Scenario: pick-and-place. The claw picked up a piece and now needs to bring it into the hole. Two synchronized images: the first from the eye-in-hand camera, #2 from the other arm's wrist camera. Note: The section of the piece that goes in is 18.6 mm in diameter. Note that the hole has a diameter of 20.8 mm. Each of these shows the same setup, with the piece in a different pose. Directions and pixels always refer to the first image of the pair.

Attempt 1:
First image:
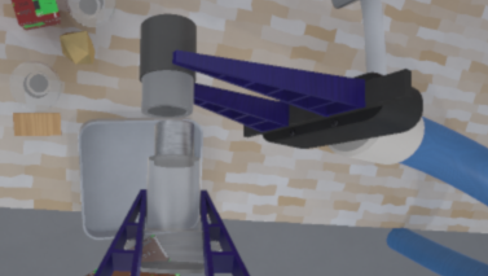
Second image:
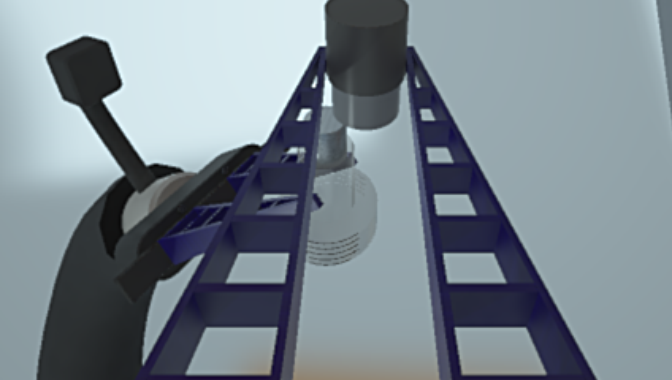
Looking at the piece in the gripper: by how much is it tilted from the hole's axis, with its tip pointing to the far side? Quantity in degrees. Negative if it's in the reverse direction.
0
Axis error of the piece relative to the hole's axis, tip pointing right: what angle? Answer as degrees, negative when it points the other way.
0
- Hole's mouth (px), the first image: (167, 112)

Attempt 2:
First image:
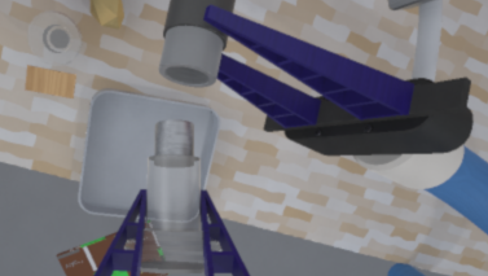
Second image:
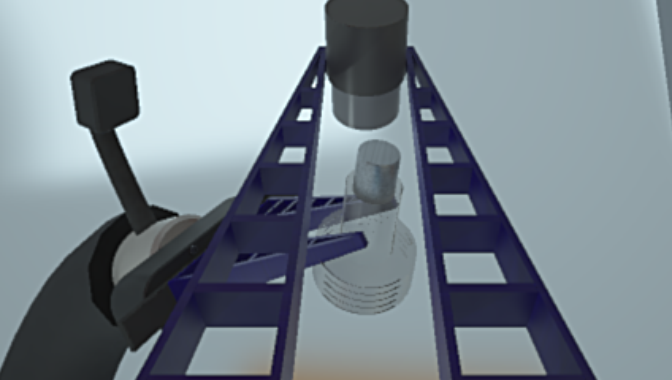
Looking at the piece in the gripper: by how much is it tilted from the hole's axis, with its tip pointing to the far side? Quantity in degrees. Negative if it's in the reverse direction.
1
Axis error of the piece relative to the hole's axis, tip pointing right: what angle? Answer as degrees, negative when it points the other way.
-11
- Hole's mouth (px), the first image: (186, 76)

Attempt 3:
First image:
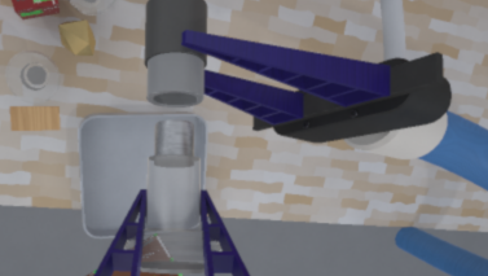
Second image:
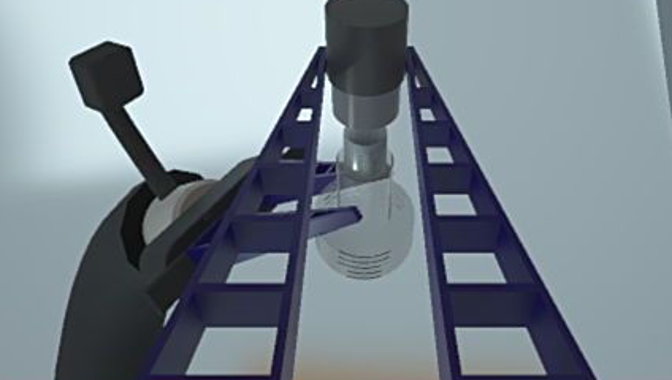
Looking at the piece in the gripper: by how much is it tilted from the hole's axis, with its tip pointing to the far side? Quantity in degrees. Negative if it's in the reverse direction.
0
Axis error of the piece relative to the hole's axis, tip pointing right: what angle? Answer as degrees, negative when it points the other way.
0
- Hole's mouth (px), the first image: (175, 99)

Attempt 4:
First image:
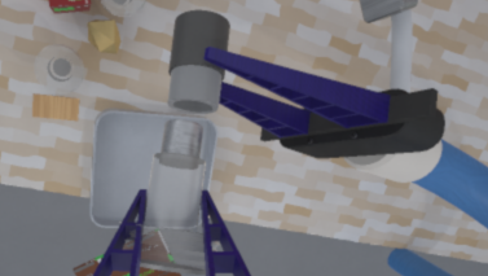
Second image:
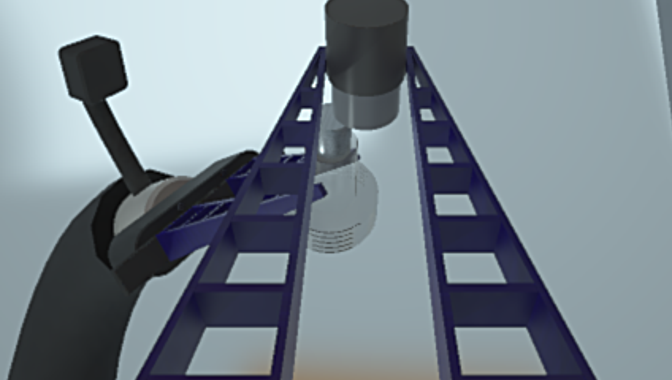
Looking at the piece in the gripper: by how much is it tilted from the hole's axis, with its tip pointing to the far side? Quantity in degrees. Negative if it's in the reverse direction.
2
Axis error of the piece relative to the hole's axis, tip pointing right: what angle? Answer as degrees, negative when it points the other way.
1
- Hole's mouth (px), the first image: (192, 107)

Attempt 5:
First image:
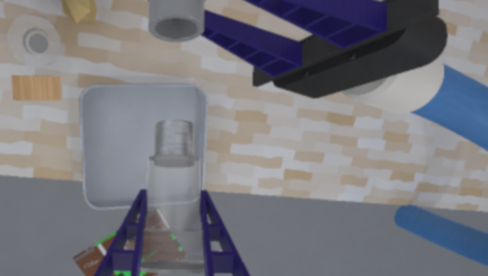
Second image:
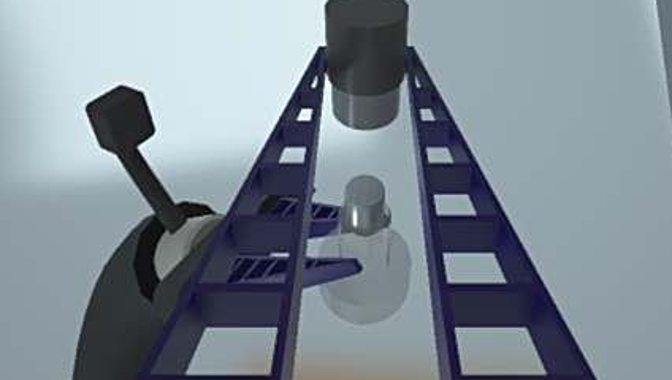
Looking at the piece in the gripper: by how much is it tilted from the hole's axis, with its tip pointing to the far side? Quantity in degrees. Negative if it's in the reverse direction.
0
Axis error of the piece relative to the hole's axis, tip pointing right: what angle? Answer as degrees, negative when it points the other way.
0
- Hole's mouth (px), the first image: (176, 29)

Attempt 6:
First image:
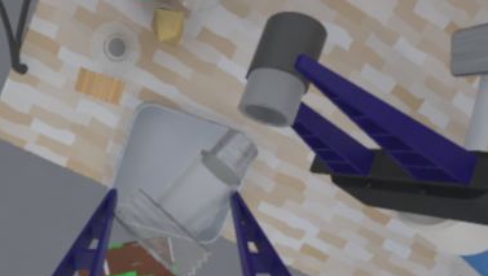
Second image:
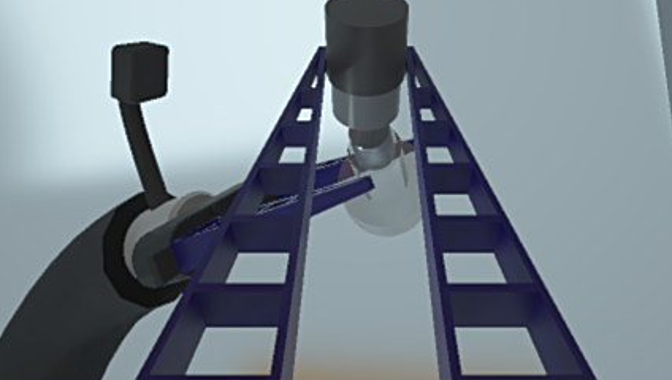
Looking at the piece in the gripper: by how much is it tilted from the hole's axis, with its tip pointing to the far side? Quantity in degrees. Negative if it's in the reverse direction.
4
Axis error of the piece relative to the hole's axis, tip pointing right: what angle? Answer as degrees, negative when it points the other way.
20
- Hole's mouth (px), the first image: (264, 115)
